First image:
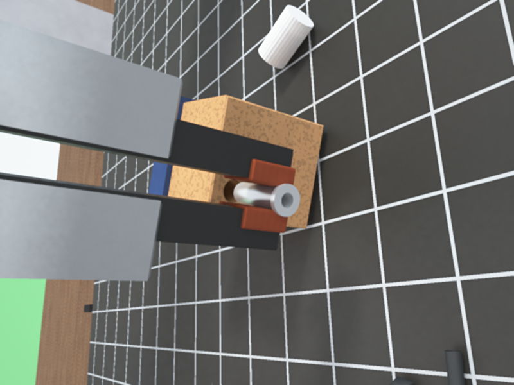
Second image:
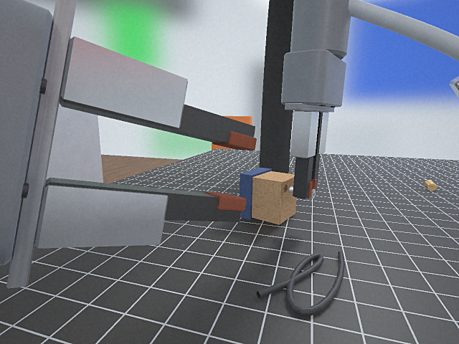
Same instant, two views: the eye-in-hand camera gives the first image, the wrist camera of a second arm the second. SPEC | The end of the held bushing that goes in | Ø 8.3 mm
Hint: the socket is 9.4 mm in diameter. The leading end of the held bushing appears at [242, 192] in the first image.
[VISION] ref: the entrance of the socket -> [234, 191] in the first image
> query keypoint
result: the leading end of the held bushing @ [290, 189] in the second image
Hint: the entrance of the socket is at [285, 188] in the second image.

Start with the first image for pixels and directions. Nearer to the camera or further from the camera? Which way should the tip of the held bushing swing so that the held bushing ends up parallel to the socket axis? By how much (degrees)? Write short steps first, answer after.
Tip at [242, 192]
20 mm back along its center line: [273, 197]
If it were straight, that would be at [273, 197]
The difference has a component of 0.3 px further from the camera
At about 2.26 px/mm, that's 0.3 / 2.26 = 0.1 mm
Its back end leans asin(0.1 / 20) = 0° that way
Answer: 0°
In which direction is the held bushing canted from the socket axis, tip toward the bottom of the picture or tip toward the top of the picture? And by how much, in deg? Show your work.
Tip at [242, 192]
20 mm back along its center line: [273, 197]
If it were straight, that would be at [273, 197]
The difference has a component of 0.1 px toward the bottom of the picture
At about 2.82 px/mm, that's 0.1 / 2.82 = 0.0 mm
Its back end leans asin(0.0 / 20) = 0° that way
Answer: 0°
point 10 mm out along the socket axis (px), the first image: [247, 193]
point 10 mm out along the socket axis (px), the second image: [293, 190]
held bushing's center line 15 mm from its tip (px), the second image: [302, 192]
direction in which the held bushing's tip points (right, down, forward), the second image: [-0.81, -0.13, 0.58]
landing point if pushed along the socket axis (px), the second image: [285, 188]
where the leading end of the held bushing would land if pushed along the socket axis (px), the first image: [234, 191]
